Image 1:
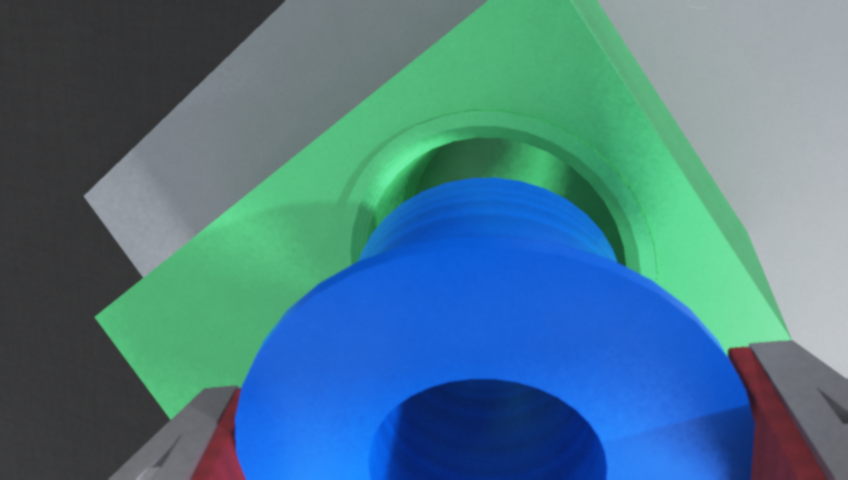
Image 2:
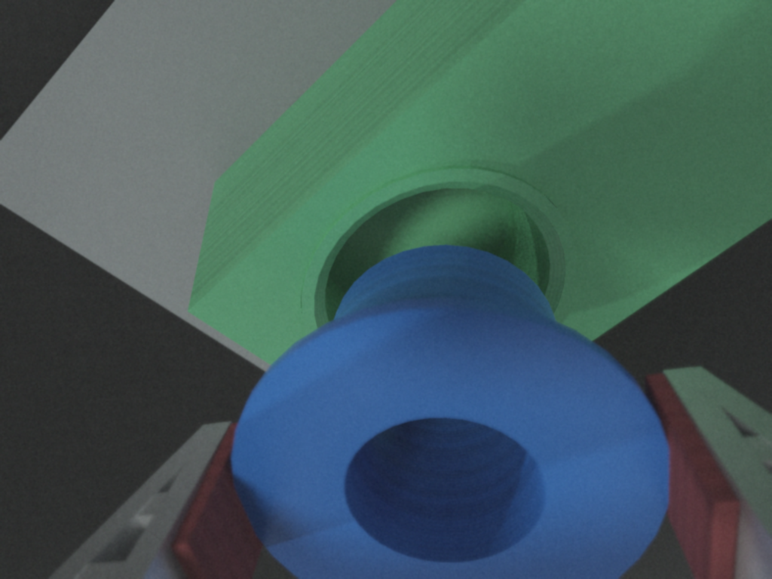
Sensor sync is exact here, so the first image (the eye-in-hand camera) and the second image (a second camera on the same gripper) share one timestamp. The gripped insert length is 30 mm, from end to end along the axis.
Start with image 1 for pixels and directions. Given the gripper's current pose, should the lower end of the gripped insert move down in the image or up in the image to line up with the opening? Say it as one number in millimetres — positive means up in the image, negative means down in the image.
-0.7
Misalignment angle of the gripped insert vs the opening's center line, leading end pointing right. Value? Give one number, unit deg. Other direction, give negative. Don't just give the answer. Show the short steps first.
Leading end at [485, 300]
20 mm back along its center line: [485, 402]
If it were straight, that would be at [441, 373]
The difference has a component of 43.7 px right
At about 9.22 px/mm, that's 43.7 / 9.22 = 4.7 mm
Its back end leans asin(4.7 / 20) = 14° that way, so its leading end points left
Answer: -14
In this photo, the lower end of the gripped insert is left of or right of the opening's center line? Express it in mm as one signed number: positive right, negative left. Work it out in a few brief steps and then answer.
Leading end at [485, 300], opening at [485, 273]
Gap along the axis ≈ 11.3 mm
Pushed straight in, it lands at [503, 271]
Its miss has a component of 18.3 px right
Scale that way ≈ 6.59 px/mm
Offset = 18.3 / 6.59 = 2.8 mm
Answer: +2.8
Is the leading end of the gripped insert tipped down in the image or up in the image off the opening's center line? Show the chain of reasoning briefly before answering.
Leading end at [485, 300]
20 mm back along its center line: [485, 402]
If it were straight, that would be at [441, 373]
The difference has a component of 25.0 px down in the image
At about 8.22 px/mm, that's 25.0 / 8.22 = 3.0 mm
Its back end leans asin(3.0 / 20) = 9° that way, so its leading end points up in the image
Answer: up
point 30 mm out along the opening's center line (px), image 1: [420, 369]
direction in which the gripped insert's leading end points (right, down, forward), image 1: [0.09, -0.46, 0.88]
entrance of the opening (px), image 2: [442, 300]
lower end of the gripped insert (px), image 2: [442, 348]
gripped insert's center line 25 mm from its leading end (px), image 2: [443, 465]
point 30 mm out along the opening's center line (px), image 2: [498, 434]
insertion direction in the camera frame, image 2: [-0.16, -0.57, 0.81]
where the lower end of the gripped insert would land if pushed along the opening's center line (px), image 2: [427, 306]
